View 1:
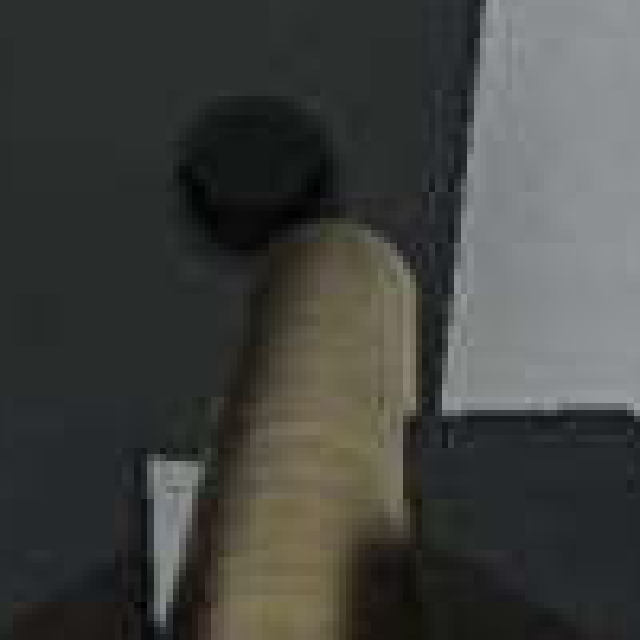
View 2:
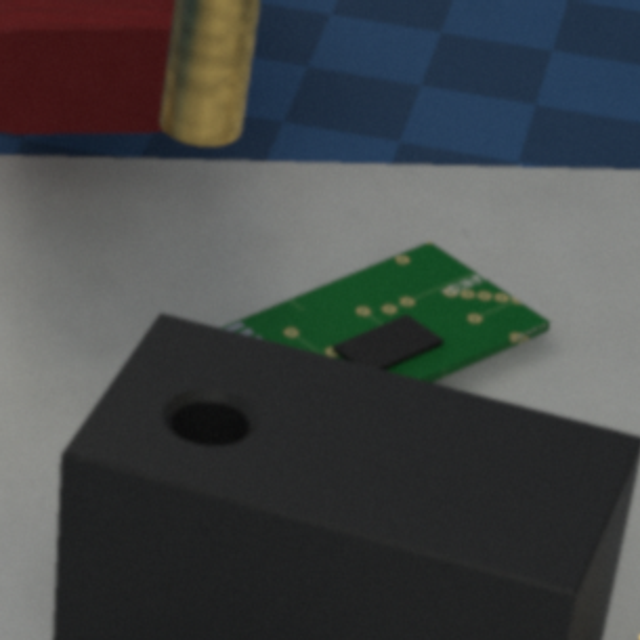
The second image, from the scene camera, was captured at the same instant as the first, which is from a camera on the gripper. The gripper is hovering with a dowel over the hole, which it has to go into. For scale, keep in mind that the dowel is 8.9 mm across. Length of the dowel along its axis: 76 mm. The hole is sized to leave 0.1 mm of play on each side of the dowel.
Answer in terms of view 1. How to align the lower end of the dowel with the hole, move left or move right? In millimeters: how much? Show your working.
Leading end at (331, 304), hole at (253, 185)
Gap along the axis ≈ 37.3 mm
Pushed straight in, it lands at (316, 198)
Its miss has a component of 62.9 px right
Scale that way ≈ 16.06 px/mm
Offset = 62.9 / 16.06 = 3.9 mm
Answer: 3.9 mm left

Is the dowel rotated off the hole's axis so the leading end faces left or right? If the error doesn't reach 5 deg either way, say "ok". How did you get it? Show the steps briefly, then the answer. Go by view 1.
Leading end at (331, 304)
50 mm back along its center line: (298, 565)
If it were straight, that would be at (363, 538)
The difference has a component of 65.4 px left
At about 26.45 px/mm, that's 65.4 / 26.45 = 2.5 mm
Its back end leans asin(2.5 / 50) = 3° that way, so its leading end points right
Answer: ok

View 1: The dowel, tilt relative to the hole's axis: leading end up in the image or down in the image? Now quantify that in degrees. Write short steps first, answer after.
Leading end at (331, 304)
50 mm back along its center line: (298, 565)
If it were straight, that would be at (363, 538)
The difference has a component of 26.9 px down in the image
At about 25.65 px/mm, that's 26.9 / 25.65 = 1.0 mm
Its back end leans asin(1.0 / 50) = 1° that way, so its leading end points up in the image
Answer: 1 deg up

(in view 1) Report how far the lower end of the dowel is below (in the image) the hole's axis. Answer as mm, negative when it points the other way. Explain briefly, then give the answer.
Leading end at (331, 304), hole at (253, 185)
Gap along the axis ≈ 37.3 mm
Pushed straight in, it lands at (316, 198)
Its miss has a component of 13.9 px down in the image
Scale that way ≈ 16.06 px/mm
Offset = 13.9 / 16.06 = 0.9 mm
Answer: 0.9

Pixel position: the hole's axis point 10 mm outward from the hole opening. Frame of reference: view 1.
(254, 209)

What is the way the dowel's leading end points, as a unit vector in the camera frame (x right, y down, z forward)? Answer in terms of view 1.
[-0.02, -0.31, 0.95]

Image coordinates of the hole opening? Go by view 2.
(210, 417)

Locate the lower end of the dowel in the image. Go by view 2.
(200, 124)

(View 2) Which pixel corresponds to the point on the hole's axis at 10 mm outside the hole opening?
(216, 345)

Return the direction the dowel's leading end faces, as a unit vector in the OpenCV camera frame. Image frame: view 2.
[-0.09, 0.76, 0.64]

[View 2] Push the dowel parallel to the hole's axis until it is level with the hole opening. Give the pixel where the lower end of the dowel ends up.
(179, 406)
